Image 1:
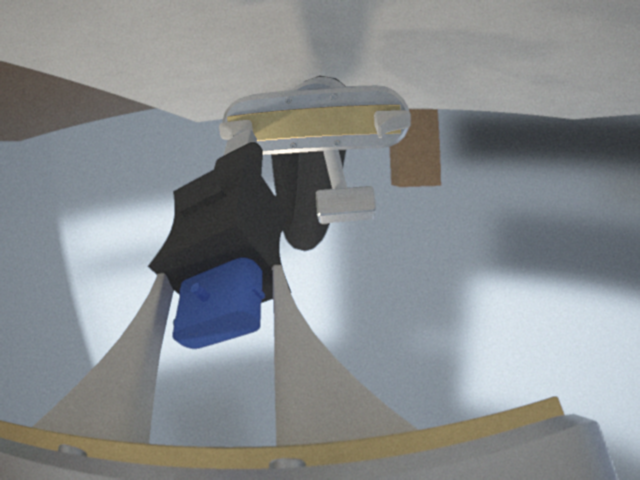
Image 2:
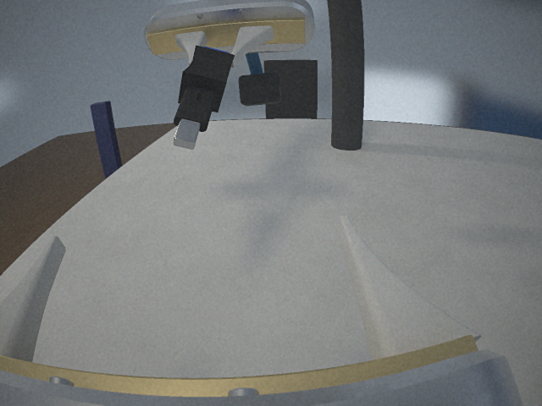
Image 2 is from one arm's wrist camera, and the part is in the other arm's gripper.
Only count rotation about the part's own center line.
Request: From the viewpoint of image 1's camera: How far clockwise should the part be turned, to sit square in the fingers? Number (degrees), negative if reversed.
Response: 23

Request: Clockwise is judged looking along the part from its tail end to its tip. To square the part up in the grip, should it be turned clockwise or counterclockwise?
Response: clockwise

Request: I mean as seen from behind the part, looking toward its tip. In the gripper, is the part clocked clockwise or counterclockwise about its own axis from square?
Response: counterclockwise

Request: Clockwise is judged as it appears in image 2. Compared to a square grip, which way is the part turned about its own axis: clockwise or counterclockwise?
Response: clockwise
